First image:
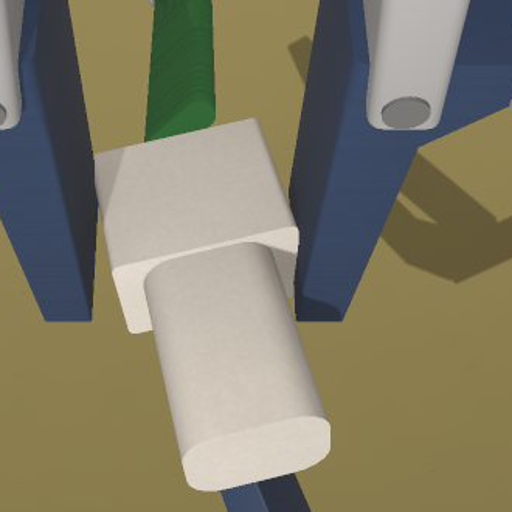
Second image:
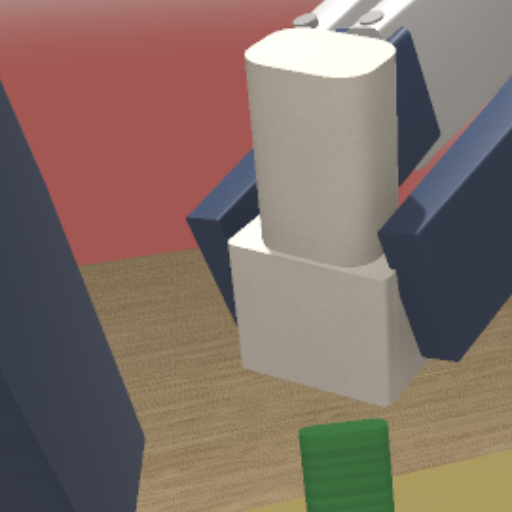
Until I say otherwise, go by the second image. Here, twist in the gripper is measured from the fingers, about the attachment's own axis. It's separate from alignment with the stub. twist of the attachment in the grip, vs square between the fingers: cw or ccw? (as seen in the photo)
ccw

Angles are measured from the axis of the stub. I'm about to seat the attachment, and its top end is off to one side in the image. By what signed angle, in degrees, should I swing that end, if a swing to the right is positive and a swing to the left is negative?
-2°

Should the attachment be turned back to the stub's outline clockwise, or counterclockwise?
counterclockwise

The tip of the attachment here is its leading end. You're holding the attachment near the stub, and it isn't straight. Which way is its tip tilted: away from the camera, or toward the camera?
away

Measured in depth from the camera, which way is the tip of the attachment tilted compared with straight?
Away from the camera
